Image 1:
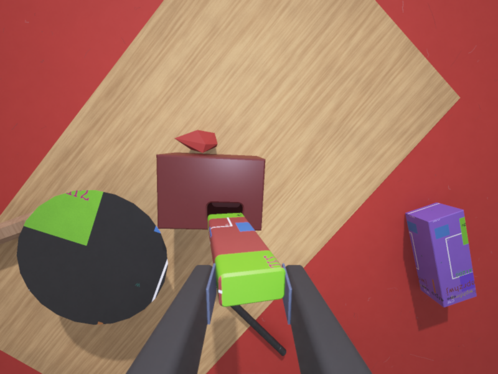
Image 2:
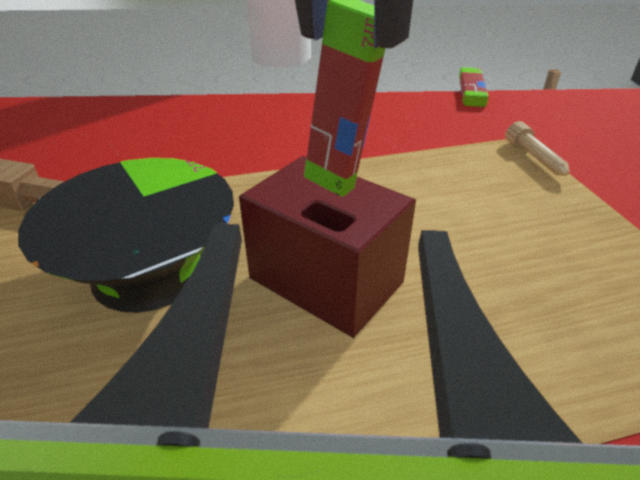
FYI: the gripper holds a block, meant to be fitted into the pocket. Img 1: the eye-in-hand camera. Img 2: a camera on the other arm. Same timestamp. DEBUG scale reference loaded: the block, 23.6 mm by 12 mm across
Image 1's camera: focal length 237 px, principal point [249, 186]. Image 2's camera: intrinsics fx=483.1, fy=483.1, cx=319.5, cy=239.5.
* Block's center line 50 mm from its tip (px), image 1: [238, 252]

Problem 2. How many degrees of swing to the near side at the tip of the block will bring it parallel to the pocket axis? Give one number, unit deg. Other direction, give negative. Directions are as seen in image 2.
3

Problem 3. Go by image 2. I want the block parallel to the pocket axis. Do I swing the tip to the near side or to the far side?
Near side
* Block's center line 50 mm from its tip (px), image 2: [346, 84]
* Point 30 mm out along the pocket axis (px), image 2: [327, 163]

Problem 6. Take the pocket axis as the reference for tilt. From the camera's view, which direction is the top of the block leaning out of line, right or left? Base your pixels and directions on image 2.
Right

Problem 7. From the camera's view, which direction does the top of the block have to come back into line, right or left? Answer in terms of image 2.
Left
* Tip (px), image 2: [328, 182]
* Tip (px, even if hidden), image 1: [225, 222]
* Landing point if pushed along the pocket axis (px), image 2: [328, 216]

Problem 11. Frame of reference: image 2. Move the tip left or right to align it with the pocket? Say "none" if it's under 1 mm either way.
none
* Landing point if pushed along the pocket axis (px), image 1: [226, 213]
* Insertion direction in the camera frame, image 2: [0.00, 0.77, 0.63]
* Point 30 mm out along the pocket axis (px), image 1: [223, 226]
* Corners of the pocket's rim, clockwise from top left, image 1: [207, 202], [243, 203], [242, 223], [206, 222]
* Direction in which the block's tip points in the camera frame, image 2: [-0.13, 0.73, 0.67]
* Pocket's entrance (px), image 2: [327, 215]
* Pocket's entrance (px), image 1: [224, 212]
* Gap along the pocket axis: 20.3 mm

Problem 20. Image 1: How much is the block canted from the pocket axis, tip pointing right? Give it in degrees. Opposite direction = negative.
-8

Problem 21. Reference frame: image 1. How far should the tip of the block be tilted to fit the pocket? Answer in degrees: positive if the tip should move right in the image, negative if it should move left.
+8°
